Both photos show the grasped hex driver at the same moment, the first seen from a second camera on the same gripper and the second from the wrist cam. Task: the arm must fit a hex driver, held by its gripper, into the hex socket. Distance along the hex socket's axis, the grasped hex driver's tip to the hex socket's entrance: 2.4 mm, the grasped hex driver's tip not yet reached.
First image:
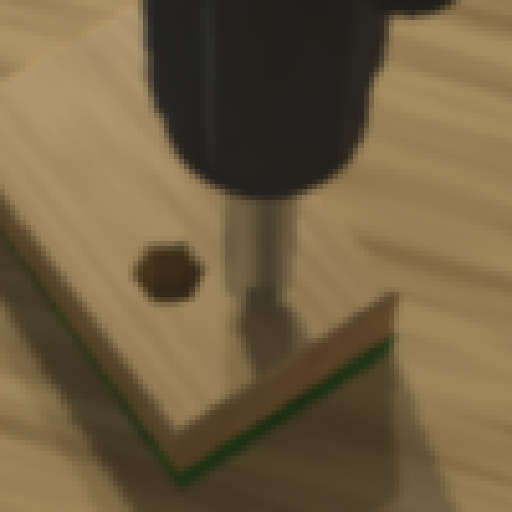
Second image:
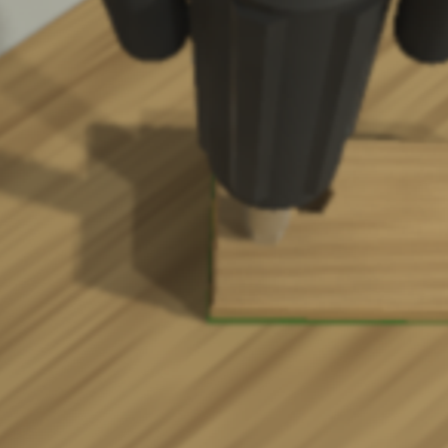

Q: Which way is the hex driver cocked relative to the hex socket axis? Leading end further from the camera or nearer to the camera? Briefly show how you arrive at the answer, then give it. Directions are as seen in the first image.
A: If it were straight, the hex driver would be seen about 26° from end-on
It's seen about 23° from end-on
Its back end leans 26 - 23 = 3° nearer to the camera, so its leading end points further from the camera
Answer: further
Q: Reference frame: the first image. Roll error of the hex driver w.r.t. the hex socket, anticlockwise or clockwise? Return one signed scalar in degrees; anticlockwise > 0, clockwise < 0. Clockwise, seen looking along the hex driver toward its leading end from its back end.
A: 0
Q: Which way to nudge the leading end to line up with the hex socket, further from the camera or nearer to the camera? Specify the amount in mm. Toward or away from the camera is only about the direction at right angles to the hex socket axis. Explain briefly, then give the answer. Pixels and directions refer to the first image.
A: The first image: leading end at (258, 286), hex socket at (169, 274)
The second image: leading end at (265, 226), hex socket at (309, 192)
Let g be the gap along the axis, d the offset away from the first image's camera, and s the offset to the right in the first image
s ≈ 11.6 mm
In the first image it looks -2.2 mm out along the axis: 0.44 g + 0.9 d - 0.05 s = -2.2
In the second image it looks -5.7 mm across the axis (right is positive): 0.97 d - 0.24 s = -5.7
Solving: g = 2.5 mm, d = -3.0 mm
Answer: further, 3.0 mm
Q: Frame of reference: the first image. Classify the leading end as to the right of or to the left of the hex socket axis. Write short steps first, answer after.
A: Leading end at (258, 286), hex socket at (169, 274)
Gap along the axis ≈ 2.4 mm
Pushed straight in, it lands at (258, 294)
Its miss has a component of 88.5 px to the right
Scale that way ≈ 7.64 px/mm
Offset = 88.5 / 7.64 = 11.6 mm
Answer: right
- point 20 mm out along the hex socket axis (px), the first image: (165, 202)
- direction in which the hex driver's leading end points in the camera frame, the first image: [0.08, 0.46, 0.89]
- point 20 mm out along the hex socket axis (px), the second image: (320, 164)
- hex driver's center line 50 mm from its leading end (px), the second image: (274, 142)
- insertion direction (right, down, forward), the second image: [-0.10, 0.43, 0.90]
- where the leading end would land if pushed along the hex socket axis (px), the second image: (264, 229)
